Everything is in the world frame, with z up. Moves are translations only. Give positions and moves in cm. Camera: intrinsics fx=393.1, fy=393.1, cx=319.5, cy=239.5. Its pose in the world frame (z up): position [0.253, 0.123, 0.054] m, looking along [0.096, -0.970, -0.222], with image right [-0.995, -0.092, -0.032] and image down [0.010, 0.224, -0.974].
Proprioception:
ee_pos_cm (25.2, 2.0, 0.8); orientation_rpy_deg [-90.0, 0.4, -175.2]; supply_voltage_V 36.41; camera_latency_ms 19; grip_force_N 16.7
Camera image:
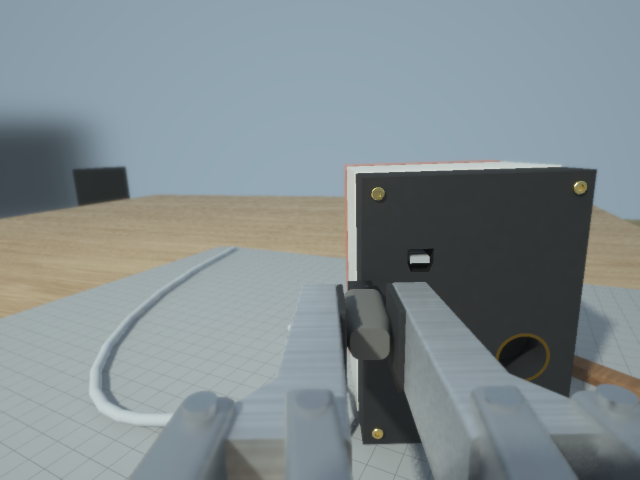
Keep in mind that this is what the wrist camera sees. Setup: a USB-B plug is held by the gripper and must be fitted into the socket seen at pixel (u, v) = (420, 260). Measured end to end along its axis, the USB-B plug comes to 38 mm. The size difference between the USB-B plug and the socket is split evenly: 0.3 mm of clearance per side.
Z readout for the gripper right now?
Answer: 0.8
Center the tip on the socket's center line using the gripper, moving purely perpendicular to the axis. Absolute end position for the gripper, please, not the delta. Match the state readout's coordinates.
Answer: (23.1, 1.8, 1.7)
